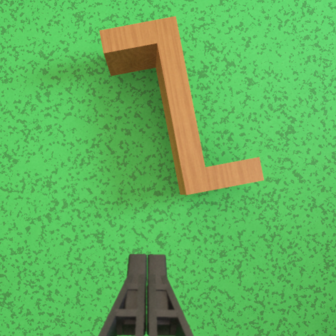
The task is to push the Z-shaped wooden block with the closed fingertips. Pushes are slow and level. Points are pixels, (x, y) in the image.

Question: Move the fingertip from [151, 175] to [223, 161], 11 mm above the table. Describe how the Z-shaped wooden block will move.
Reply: It slides, and turns counterclockwise by about 30° (seen from above).
